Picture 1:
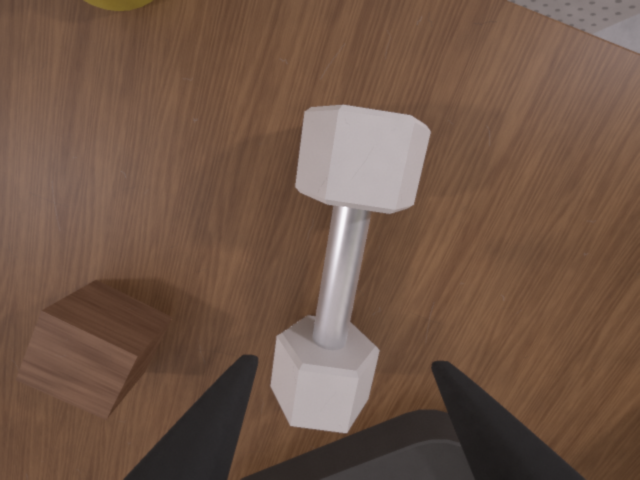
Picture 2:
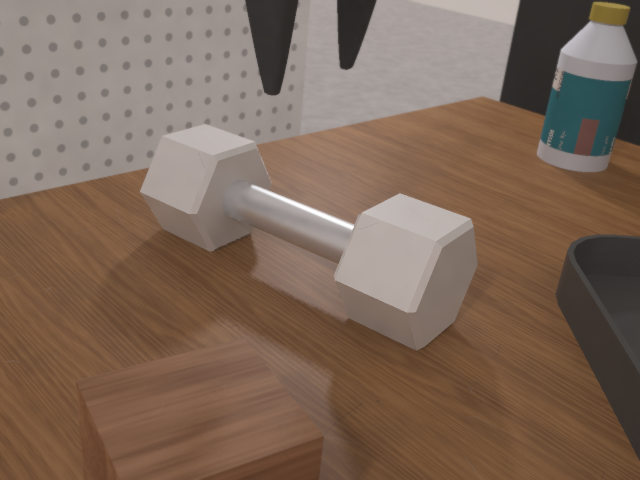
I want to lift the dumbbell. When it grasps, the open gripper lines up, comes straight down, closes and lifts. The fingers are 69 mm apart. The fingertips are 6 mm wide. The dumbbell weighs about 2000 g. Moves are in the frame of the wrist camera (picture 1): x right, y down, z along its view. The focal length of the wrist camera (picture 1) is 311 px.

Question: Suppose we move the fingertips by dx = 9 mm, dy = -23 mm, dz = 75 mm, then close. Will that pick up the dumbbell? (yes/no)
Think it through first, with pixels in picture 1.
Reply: Open fingertips: [295, 278] and [403, 282]
Their height above the table: 40 mm
Way in: clear.
The fingers overlap it by 4 mm from their tips.
They meet a corner or a slope.
That's too steep for friction to hold.
Answer: no

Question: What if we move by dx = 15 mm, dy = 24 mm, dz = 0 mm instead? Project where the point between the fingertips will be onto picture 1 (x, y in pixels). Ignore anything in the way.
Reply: [381, 422]

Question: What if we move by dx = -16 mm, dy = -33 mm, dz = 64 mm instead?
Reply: [309, 266]
